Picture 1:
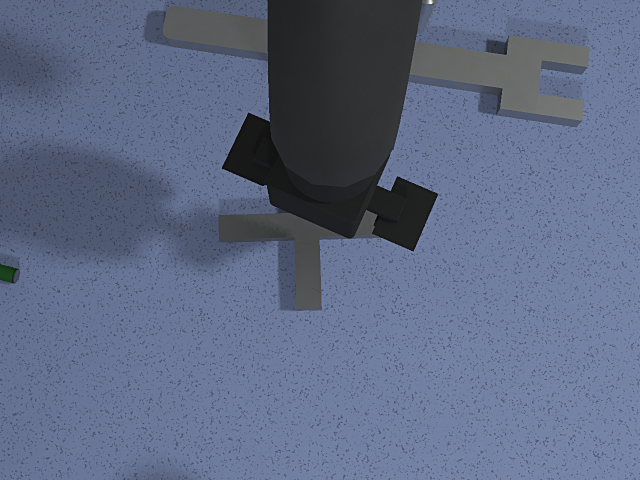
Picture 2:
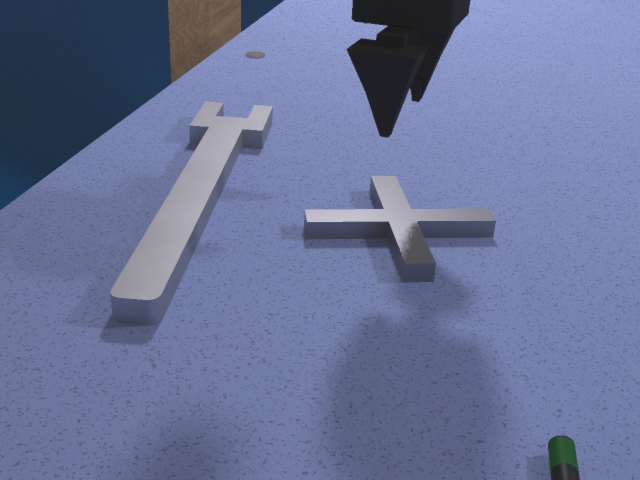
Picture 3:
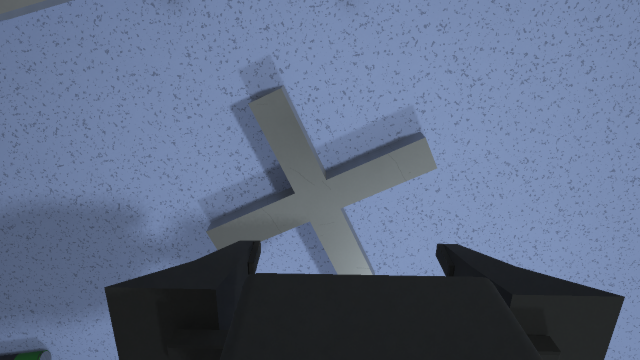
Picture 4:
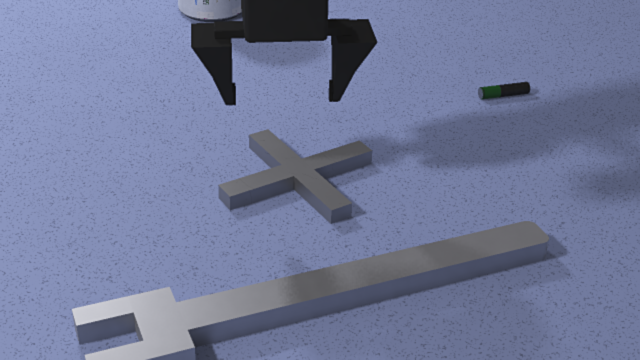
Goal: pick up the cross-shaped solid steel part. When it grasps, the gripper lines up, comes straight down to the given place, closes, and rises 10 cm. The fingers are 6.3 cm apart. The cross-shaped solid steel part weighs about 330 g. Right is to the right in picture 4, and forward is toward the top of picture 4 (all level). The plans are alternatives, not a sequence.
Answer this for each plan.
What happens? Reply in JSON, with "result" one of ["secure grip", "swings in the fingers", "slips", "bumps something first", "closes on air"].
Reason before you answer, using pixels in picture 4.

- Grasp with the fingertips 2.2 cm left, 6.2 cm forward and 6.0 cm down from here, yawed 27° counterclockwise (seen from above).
Open fingertips: (220, 142) and (291, 120)
Their height above the table: 0.9 cm
Way in: clear.
Between the pads: nothing. They close 0.3 cm to the side of it.
Answer: {"result": "closes on air"}

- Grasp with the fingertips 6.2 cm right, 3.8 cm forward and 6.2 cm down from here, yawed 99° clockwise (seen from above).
Open fingertips: (366, 175) and (366, 130)
Their height above the table: 0.7 cm
Way in: clear.
The fingers overlap it by 0.4 cm from their tips.
They meet a corner or a slope.
That's too steep for friction to hold.
Answer: {"result": "slips"}
